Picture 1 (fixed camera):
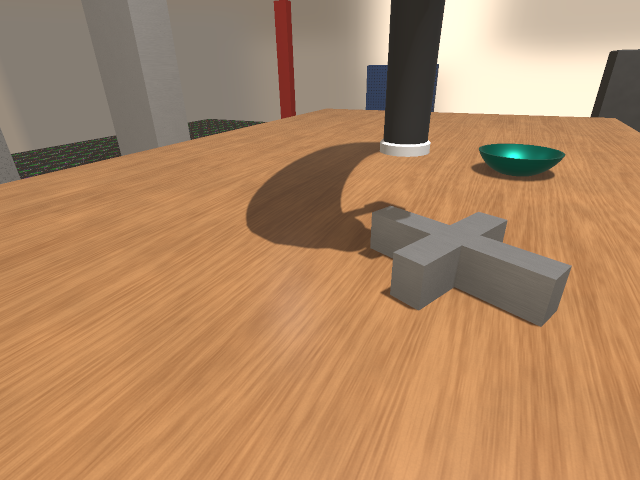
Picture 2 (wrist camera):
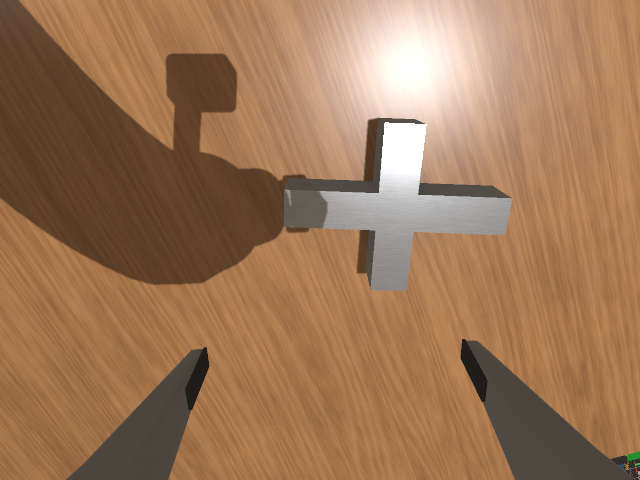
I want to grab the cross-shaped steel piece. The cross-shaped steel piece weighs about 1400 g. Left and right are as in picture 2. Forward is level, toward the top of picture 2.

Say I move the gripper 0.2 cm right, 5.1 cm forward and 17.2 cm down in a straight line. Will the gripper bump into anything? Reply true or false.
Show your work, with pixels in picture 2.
Path of the gripper's tip: (333, 352) to (331, 104)
Height above the table: 20.0 cm to 2.7 cm
Nothing is in the way.
Answer: false
